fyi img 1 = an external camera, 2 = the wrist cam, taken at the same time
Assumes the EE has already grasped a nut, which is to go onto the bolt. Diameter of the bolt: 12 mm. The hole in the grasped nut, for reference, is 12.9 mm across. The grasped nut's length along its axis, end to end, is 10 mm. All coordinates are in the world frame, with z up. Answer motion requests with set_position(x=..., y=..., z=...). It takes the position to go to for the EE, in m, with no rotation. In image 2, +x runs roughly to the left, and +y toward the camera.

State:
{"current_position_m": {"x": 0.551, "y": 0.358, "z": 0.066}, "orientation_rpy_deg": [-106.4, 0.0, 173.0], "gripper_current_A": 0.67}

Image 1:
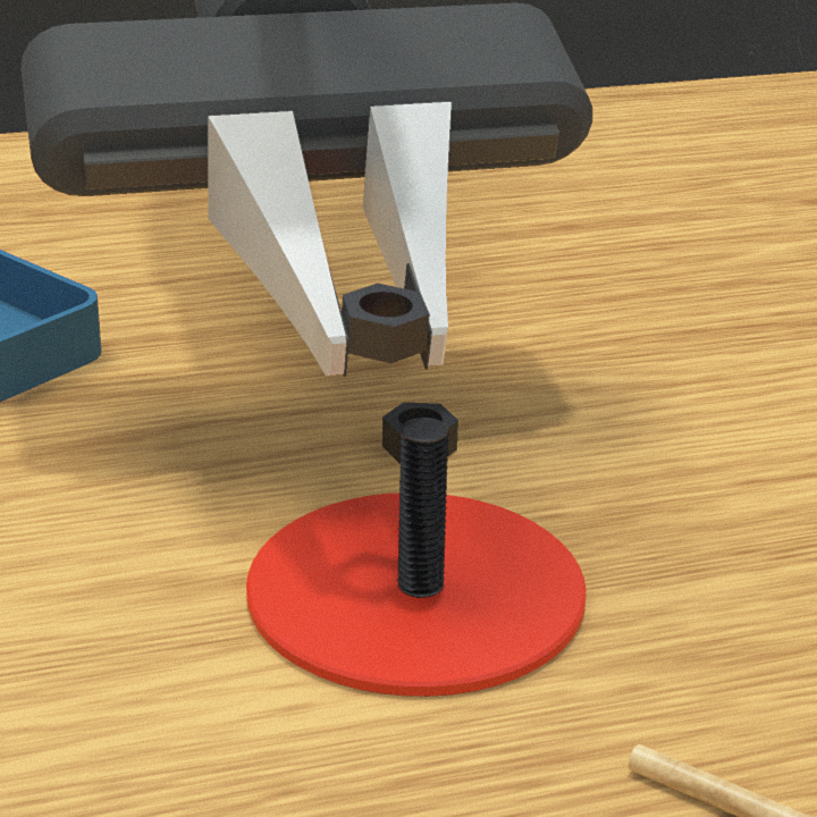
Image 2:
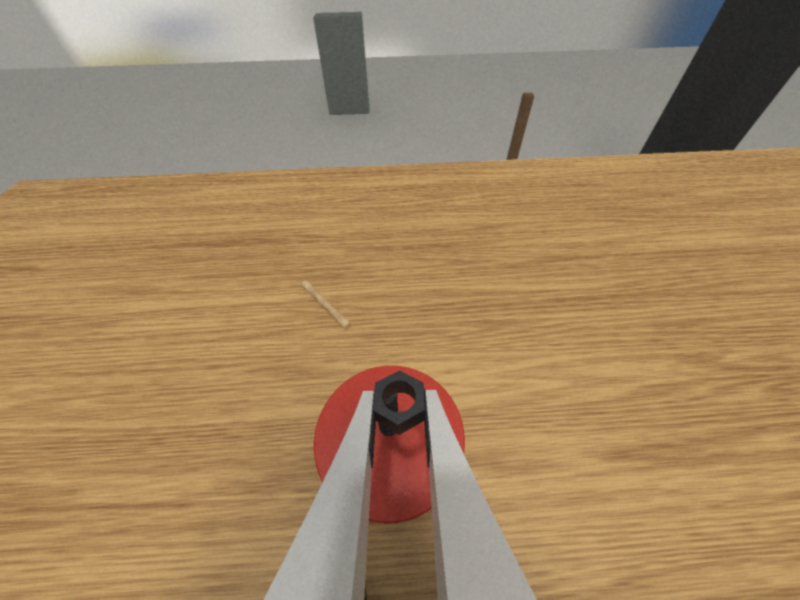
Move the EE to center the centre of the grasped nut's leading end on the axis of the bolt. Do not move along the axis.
set_position(x=0.557, y=0.343, z=0.066)
